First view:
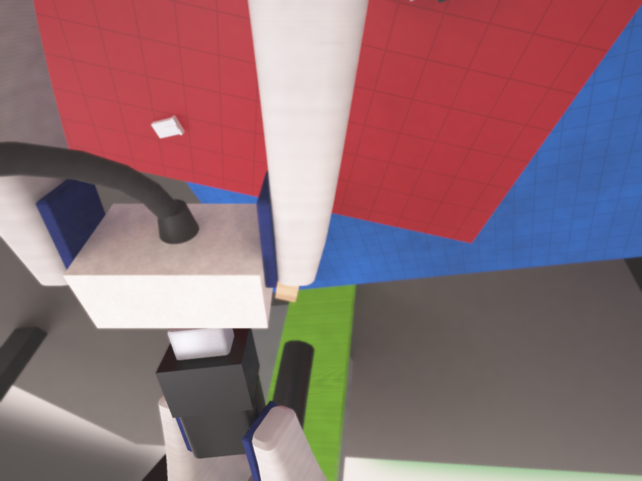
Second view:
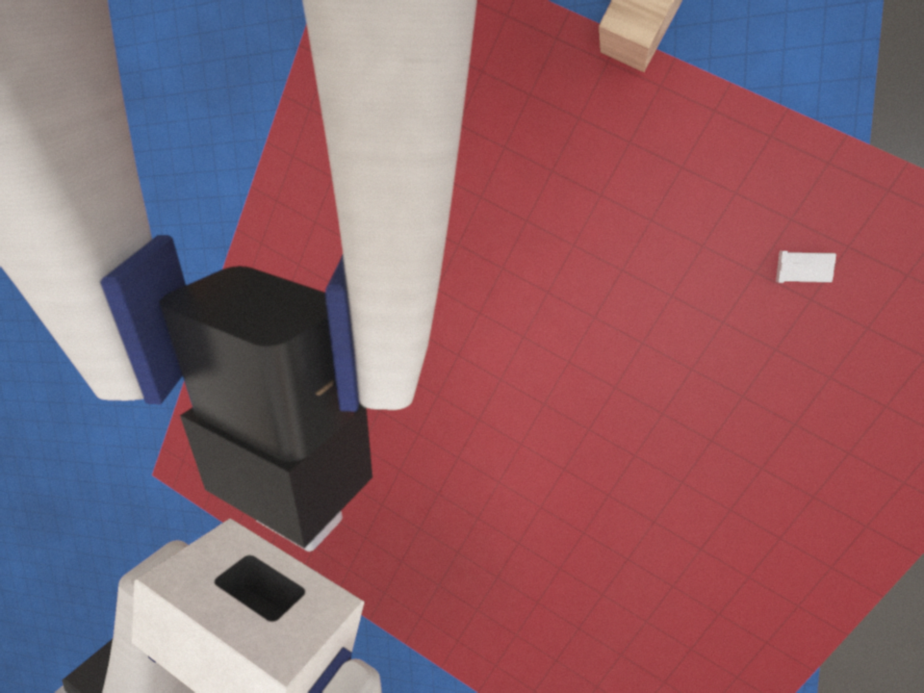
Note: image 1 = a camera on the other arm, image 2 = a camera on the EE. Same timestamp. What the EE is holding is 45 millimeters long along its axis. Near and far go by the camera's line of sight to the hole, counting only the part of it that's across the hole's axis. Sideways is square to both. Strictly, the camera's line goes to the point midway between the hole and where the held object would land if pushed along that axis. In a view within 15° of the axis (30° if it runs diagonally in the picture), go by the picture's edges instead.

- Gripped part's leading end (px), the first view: [198, 319]
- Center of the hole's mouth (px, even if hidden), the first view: [196, 284]
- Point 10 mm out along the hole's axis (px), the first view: [205, 311]
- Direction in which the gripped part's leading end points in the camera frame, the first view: [-0.10, -0.90, -0.42]
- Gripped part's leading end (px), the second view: [297, 518]
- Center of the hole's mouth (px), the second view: [260, 586]
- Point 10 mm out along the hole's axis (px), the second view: [266, 545]
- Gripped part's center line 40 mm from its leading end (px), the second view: [257, 329]
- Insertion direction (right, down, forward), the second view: [-0.25, 0.90, 0.35]
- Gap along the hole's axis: 17 mm
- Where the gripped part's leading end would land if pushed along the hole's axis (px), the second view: [285, 588]
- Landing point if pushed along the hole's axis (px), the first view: [182, 276]
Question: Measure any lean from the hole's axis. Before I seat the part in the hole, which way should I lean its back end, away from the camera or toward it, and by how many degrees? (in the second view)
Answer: Away from the camera, by 9.9 degrees.
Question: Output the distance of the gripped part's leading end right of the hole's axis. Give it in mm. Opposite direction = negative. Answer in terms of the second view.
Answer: 5
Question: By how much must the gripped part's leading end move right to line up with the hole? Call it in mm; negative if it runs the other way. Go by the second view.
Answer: -5
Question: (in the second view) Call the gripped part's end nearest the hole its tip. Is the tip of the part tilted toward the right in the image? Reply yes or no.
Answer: yes
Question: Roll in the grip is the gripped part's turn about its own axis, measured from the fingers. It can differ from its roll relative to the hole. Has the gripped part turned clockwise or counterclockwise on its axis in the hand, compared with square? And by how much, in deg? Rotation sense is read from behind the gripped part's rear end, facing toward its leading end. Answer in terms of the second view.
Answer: Clockwise, 28.7 deg
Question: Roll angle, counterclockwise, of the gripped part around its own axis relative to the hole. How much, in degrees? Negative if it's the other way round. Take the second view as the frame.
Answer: -2.9
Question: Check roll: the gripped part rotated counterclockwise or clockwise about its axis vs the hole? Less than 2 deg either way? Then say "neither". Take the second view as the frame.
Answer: Clockwise
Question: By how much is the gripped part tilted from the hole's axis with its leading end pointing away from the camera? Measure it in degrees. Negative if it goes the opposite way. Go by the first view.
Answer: 17.3
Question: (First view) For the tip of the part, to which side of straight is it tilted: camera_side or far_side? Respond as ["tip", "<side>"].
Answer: ["tip", "far_side"]
